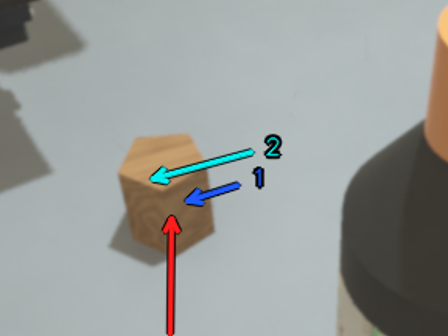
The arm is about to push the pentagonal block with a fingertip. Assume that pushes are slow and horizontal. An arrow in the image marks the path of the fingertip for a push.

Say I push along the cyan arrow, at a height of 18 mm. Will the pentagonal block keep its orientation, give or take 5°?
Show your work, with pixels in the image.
The push goes from (251, 152) to (153, 178).
In the image, it goes mostly left.
The center of mass is at (168, 194). Projected to the push's height, it's at (169, 198).
The push's line passes above the center of mass.
Pushing left, above the center of mass, turns it counterclockwise.
Answer: No
